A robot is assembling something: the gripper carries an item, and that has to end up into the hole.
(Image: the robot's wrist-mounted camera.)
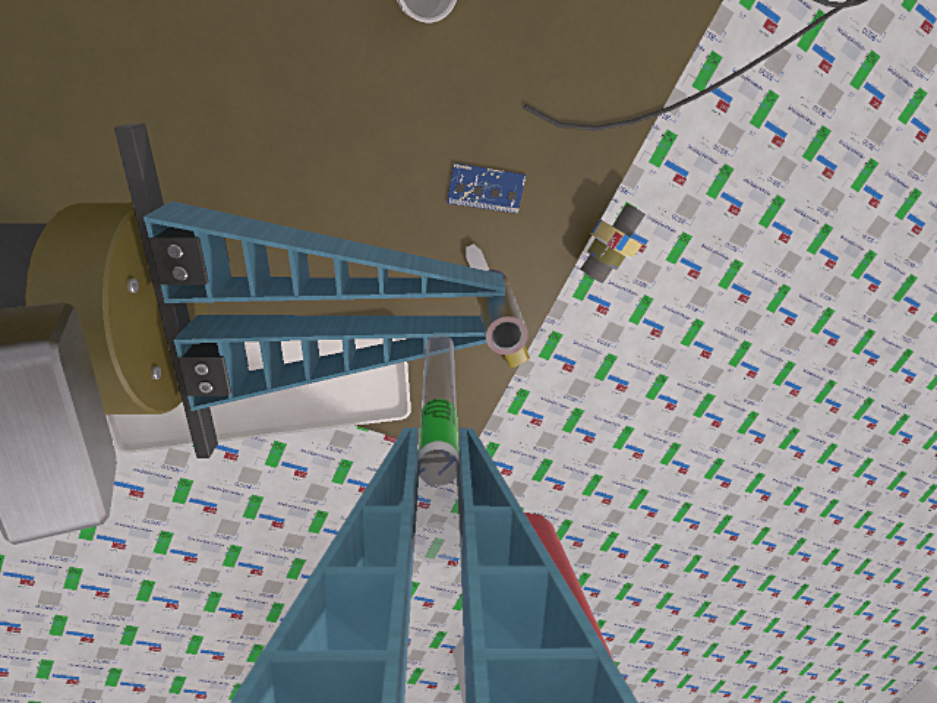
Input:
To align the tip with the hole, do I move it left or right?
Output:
Right
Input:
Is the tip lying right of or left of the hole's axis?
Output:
Left
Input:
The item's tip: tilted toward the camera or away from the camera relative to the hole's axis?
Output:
Away
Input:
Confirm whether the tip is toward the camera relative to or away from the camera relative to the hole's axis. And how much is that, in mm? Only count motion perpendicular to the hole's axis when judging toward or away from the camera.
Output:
6.4 mm toward
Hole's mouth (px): (507, 336)
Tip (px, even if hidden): (439, 345)
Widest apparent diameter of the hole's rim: 29 px
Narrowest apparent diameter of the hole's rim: 25 px
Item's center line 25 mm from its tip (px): (439, 376)
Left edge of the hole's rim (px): (492, 338)
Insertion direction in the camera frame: [-0.08, -0.45, 0.89]
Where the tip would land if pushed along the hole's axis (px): (438, 332)
